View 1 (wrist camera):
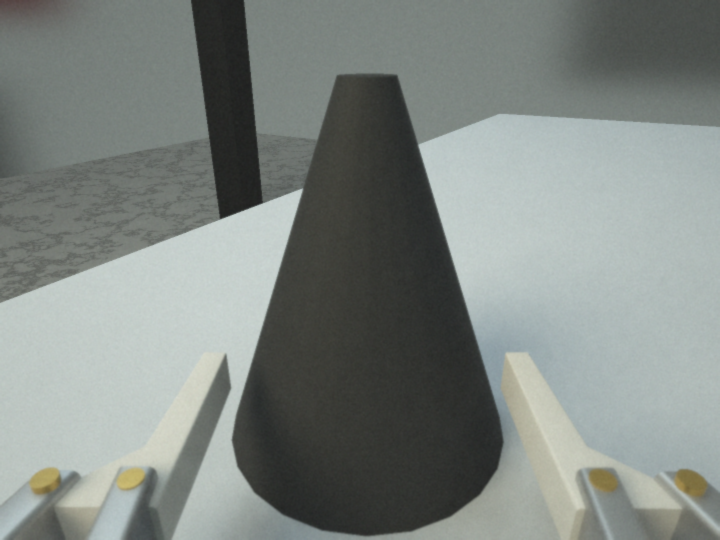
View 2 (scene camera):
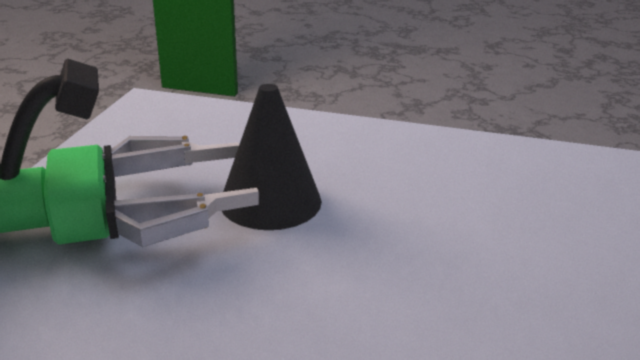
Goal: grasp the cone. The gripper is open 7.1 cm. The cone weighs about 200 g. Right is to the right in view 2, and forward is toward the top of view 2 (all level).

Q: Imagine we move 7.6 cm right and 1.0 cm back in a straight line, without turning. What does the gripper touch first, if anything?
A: The cone
